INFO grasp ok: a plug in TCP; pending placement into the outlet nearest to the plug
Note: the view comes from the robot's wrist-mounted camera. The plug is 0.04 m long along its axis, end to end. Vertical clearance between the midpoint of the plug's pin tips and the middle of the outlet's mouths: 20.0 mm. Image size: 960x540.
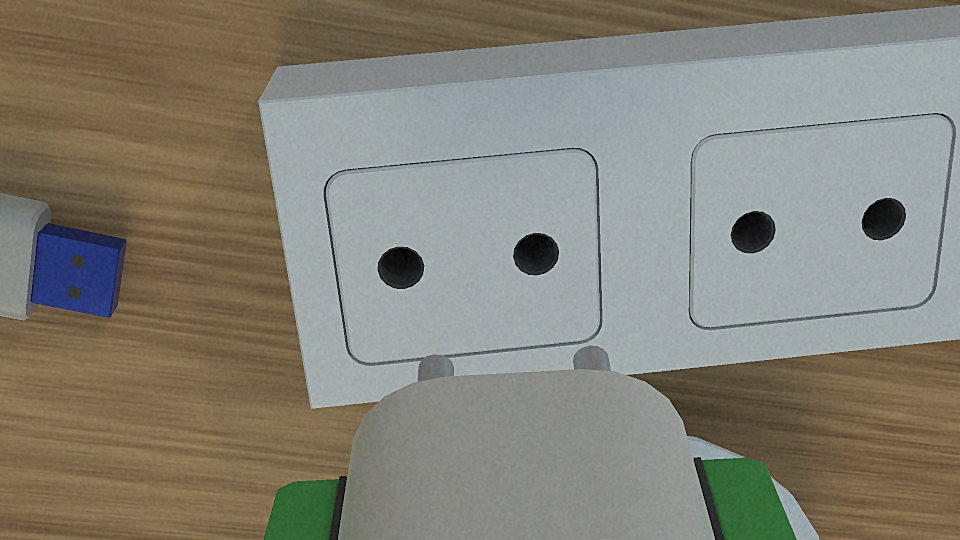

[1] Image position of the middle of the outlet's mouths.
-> [468, 261]
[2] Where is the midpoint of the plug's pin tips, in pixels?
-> [513, 361]
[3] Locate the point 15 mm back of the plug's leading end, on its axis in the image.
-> [518, 446]
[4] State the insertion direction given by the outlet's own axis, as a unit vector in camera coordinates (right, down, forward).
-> [-0.08, -0.40, 0.91]
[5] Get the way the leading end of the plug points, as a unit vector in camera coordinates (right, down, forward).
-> [-0.01, -0.54, 0.84]
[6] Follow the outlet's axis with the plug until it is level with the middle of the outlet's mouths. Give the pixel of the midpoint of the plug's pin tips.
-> [497, 293]
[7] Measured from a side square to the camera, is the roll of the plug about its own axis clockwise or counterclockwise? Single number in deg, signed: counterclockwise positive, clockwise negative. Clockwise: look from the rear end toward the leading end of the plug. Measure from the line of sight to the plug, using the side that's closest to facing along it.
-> 0
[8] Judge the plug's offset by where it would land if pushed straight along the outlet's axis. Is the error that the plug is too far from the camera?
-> Yes
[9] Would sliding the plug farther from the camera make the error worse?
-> Yes
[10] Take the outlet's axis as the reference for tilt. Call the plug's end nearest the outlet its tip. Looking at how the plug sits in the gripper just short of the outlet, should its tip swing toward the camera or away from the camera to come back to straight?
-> Its tip should swing 9° away from the camera.
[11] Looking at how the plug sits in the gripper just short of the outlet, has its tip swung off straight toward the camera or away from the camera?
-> Its tip has swung 9° toward the camera.
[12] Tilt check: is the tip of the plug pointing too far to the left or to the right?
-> right
